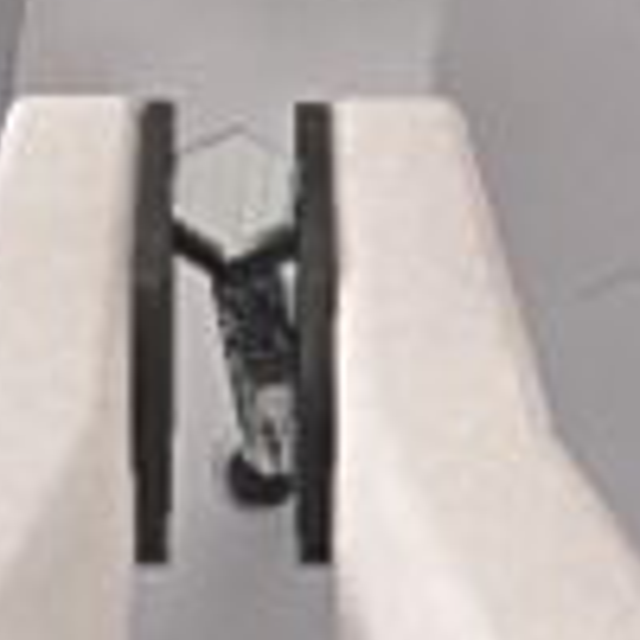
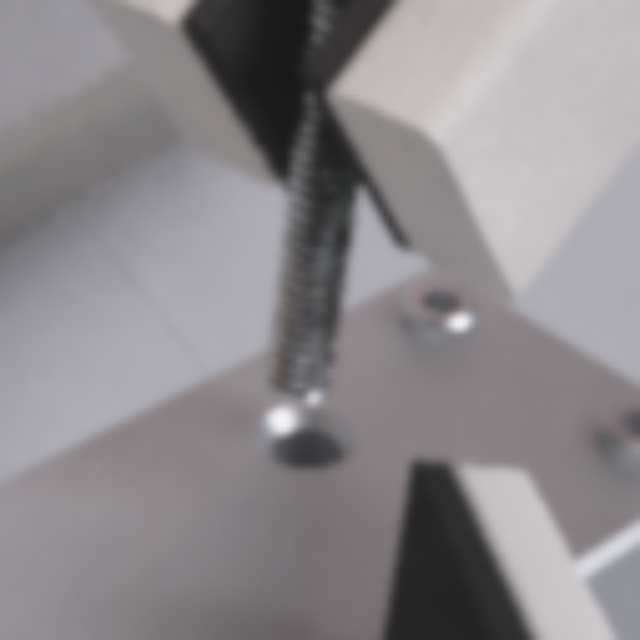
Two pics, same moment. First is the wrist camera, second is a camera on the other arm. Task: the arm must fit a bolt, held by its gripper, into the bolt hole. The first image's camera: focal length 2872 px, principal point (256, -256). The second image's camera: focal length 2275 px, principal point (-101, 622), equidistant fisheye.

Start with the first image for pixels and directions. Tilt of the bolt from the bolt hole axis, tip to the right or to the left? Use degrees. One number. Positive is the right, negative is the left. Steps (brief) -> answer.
Tip at (277, 443)
30 mm back along its center line: (235, 207)
If it were straight, that would be at (286, 203)
The difference has a component of 51.2 px to the left
At about 20.38 px/mm, that's 51.2 / 20.38 = 2.5 mm
Its back end leans asin(2.5 / 30) = 5° that way, so its tip points to the right
=> 5

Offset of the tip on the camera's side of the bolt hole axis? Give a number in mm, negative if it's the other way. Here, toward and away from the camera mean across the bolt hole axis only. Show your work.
The first image: tip at (277, 443), bolt hole at (262, 468)
The second image: tip at (297, 384), bolt hole at (306, 437)
Let g be the gap along the axis, d the offset away from the first image's camera, and s the offset to the right in the first image
s ≈ 0.8 mm
In the first image it looks 1.4 mm out along the axis: 0.37 g + 0.93 d - 0.01 s = 1.4
In the second image it looks 3.1 mm out along the axis: 0.8 g - 0.45 d + 0.39 s = 3.1
Solving: g = 3.5 mm, d = 0.1 mm
=> -0.1
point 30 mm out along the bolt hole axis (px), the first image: (269, 237)
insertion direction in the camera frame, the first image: [-0.01, 0.59, 0.81]
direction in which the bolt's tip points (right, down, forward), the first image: [0.08, 0.58, 0.81]
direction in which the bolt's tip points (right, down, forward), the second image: [0.00, 0.71, 0.71]
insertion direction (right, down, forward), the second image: [0.06, 0.75, 0.66]
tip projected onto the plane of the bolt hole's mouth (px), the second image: (295, 432)
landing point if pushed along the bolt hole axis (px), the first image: (276, 467)

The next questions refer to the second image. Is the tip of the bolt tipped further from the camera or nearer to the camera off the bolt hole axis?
further

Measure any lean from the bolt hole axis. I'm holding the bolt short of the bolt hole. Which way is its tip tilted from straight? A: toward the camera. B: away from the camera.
B
